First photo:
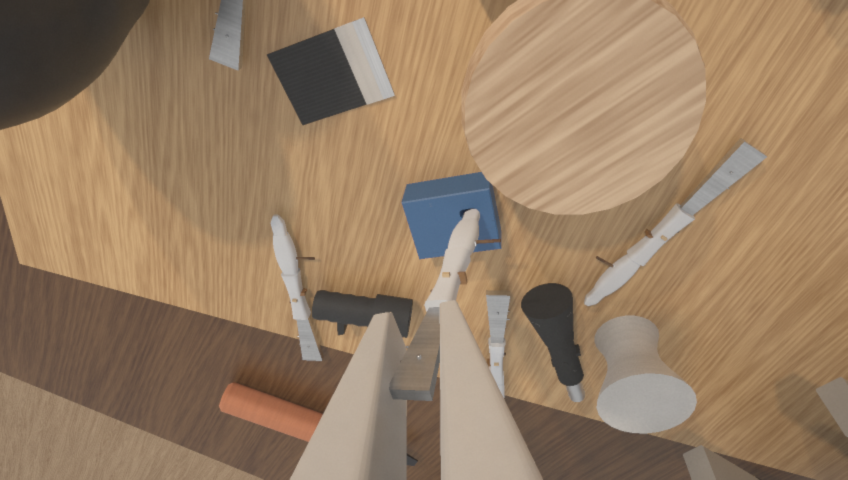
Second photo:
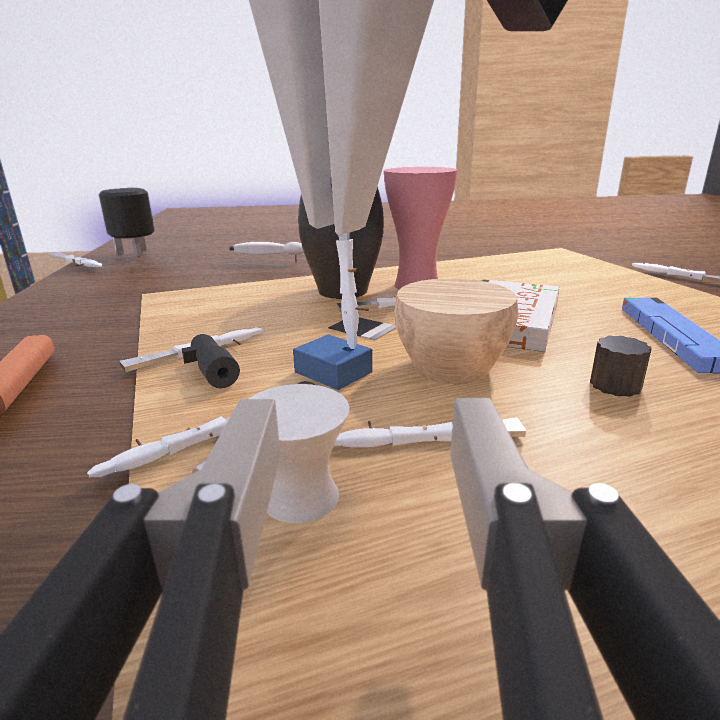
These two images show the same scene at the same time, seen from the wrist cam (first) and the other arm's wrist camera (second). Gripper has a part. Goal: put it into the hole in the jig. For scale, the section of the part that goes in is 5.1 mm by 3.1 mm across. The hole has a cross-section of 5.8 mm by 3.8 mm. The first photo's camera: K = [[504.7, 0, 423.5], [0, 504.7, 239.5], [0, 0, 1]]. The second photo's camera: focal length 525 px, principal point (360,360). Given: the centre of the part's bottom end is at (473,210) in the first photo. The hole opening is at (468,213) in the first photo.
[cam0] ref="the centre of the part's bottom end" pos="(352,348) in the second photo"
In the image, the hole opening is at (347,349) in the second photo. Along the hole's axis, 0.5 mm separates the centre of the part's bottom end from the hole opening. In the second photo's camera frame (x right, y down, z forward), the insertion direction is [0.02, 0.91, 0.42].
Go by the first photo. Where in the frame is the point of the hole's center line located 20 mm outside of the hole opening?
(465,248)

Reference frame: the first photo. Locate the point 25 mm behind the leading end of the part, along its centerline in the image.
(459,251)

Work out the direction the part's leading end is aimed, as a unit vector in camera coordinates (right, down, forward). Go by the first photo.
[0.25, -0.53, 0.81]

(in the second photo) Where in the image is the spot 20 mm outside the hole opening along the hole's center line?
(346,310)

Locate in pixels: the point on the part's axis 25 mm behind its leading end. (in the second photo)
(348,297)

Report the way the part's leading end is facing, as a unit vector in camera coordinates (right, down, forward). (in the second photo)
[0.07, 0.95, 0.30]

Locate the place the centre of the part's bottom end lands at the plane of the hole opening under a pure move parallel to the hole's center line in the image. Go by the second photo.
(352,349)

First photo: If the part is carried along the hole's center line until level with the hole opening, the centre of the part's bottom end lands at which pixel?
(473,209)

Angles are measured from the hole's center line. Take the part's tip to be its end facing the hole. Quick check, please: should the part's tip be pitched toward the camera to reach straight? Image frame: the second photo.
No

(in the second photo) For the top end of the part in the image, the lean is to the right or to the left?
left

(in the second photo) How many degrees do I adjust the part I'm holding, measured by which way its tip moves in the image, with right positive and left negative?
-3°

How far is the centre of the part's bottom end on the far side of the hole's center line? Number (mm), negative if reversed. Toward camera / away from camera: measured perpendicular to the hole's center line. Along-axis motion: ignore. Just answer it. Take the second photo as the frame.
-0.6
